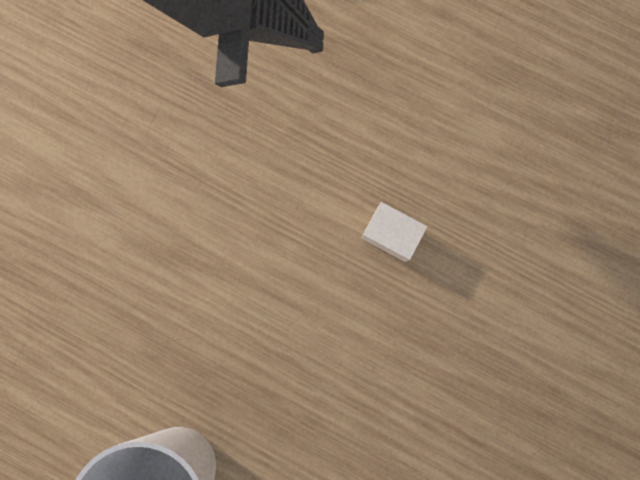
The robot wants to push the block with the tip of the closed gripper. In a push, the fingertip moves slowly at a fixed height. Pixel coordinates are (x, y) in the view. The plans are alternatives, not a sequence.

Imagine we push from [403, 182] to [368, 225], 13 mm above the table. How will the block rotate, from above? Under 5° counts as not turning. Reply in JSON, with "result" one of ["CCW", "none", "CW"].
{"result": "CCW"}

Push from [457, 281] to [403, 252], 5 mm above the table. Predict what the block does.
It slides, and turns clockwise by about 25° (seen from above).

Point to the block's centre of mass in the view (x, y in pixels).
[393, 232]

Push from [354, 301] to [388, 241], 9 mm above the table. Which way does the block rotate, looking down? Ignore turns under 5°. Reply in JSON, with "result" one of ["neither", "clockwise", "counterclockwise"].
{"result": "neither"}
